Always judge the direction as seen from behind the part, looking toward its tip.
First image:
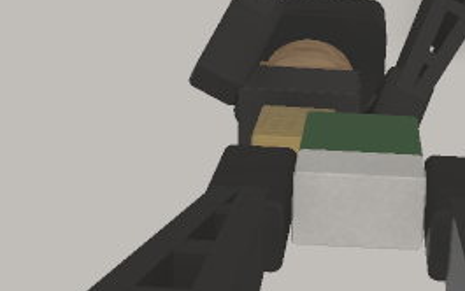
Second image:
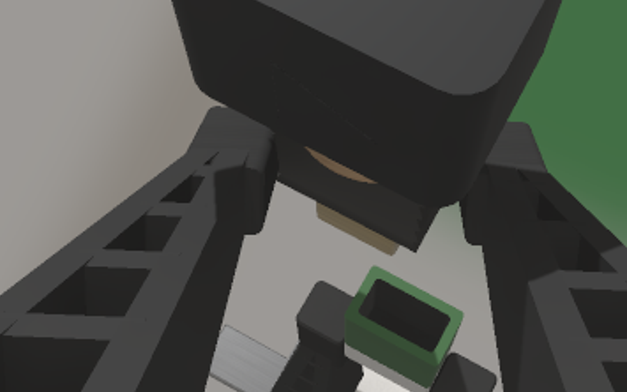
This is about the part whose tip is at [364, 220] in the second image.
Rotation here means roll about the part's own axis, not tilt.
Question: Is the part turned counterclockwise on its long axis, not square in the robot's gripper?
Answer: No
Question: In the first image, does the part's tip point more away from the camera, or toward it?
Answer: Toward
